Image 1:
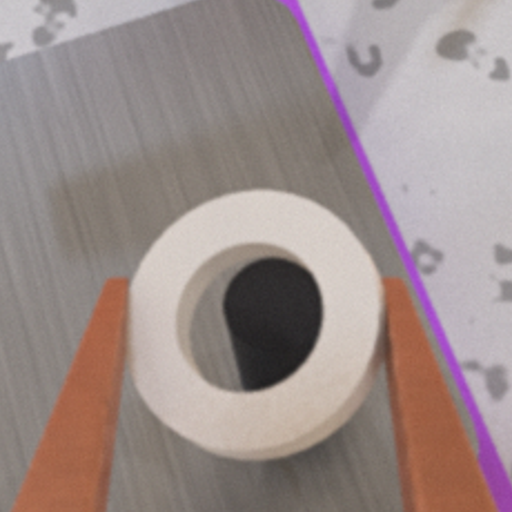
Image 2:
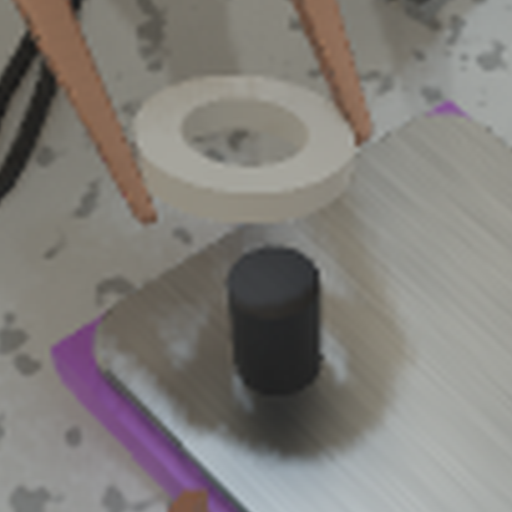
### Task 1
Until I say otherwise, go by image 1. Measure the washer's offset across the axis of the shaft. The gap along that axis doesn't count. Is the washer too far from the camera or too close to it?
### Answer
Too close to the camera, by 11.6 mm.
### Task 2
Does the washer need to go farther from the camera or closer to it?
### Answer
Farther from the camera, by 11.6 mm.
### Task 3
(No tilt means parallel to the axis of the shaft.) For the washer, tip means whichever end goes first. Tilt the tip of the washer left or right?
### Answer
Left
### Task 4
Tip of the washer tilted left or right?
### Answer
Right
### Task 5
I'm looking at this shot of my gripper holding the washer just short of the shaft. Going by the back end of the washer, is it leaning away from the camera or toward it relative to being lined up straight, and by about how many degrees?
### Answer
Toward the camera, 9°
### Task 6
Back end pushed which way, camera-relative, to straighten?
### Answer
Away from the camera.
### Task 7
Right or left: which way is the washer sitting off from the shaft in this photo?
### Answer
left
